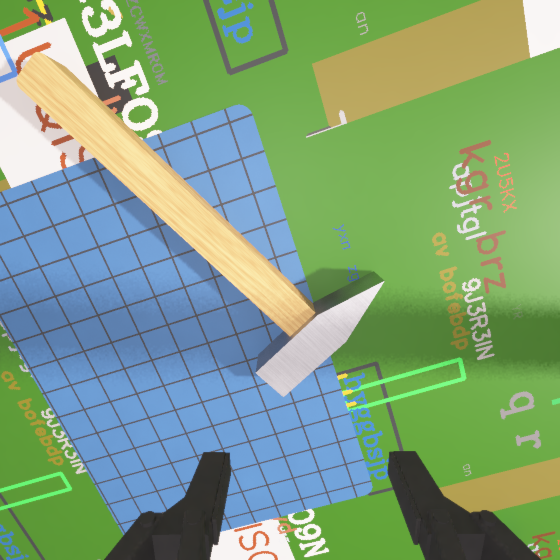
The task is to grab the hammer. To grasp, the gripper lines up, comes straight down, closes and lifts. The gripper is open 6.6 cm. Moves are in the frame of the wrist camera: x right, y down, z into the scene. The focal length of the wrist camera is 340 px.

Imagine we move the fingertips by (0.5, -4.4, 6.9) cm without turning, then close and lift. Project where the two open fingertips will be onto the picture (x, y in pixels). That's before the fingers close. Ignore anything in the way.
(254, 332) and (360, 331)

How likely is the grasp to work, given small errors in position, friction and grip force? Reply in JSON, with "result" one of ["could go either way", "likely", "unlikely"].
{"result": "unlikely"}

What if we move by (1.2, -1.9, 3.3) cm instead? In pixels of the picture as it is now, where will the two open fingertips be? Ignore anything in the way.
(263, 392) and (391, 391)

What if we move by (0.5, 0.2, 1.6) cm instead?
(246, 448) and (387, 448)

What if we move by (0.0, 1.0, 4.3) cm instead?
(242, 438) and (362, 437)

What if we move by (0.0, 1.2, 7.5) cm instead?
(247, 418) and (350, 418)

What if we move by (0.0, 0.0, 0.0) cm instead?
(230, 462) and (388, 461)

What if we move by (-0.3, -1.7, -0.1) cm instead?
(223, 423) and (381, 422)

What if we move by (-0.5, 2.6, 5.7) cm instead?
(236, 455) and (349, 454)

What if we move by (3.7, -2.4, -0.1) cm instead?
(319, 407) and (478, 406)
